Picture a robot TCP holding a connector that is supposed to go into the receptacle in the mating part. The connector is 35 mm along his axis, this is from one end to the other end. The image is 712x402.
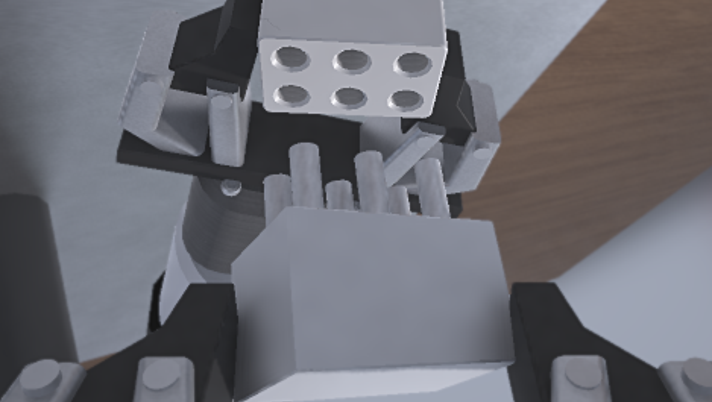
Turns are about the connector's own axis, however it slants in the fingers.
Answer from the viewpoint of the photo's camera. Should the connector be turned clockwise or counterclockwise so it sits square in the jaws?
Counterclockwise
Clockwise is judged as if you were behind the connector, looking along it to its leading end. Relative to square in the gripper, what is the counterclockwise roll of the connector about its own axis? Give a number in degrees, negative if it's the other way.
-28
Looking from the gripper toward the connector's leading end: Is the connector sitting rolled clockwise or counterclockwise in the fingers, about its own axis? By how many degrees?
Clockwise, 28 deg
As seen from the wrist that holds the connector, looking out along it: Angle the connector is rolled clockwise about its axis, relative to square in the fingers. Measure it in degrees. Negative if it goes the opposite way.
28
